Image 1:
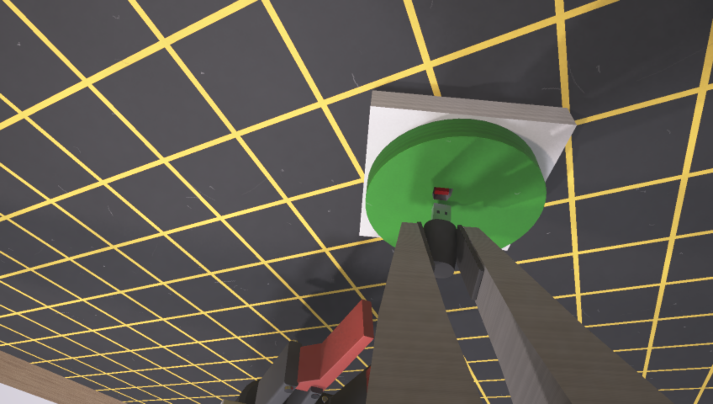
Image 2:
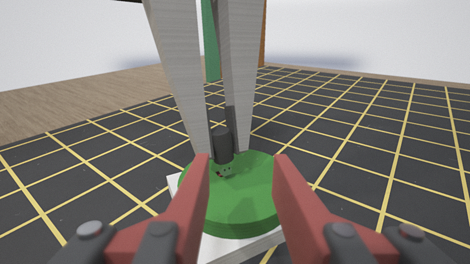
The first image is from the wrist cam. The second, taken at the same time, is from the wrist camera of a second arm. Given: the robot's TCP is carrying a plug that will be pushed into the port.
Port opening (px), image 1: [441, 194]
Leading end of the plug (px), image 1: [440, 209]
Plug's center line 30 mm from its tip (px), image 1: [438, 260]
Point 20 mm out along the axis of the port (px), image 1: [445, 226]
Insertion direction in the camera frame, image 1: [0.09, -0.71, 0.70]
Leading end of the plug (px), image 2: [226, 172]
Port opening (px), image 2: [222, 173]
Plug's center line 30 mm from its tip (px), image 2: [220, 137]
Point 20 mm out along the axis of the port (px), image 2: [221, 150]
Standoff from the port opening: 4.2 mm
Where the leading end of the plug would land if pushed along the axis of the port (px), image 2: [226, 177]
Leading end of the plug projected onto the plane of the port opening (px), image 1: [440, 202]
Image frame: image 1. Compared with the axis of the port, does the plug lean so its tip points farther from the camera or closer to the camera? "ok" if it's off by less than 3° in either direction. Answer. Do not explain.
ok
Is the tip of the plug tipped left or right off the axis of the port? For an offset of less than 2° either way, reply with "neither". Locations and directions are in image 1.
Right
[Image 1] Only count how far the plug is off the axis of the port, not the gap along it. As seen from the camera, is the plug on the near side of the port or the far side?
far
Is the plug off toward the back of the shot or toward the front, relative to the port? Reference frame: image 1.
Toward the back
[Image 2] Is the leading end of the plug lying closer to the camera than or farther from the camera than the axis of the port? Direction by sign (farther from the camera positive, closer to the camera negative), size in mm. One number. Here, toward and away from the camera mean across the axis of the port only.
-5.3
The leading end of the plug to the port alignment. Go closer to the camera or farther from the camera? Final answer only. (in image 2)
Farther
